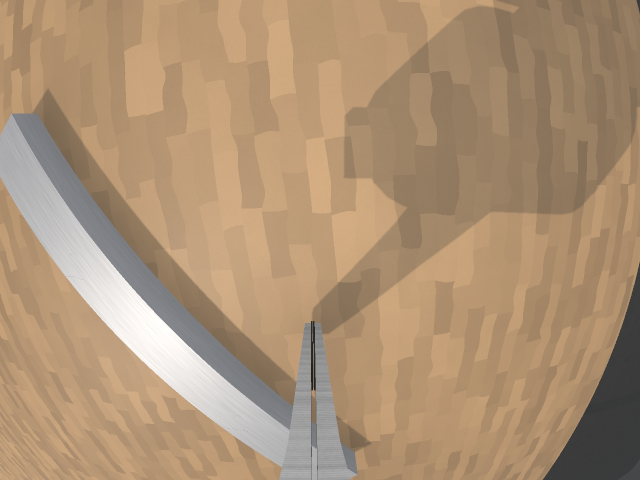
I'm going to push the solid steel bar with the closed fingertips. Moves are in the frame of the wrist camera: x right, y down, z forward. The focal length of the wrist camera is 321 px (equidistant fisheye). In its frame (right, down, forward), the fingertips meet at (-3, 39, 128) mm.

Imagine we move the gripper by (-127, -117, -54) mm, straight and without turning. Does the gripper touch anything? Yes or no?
No

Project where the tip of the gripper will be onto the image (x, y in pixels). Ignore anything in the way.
(13, 55)
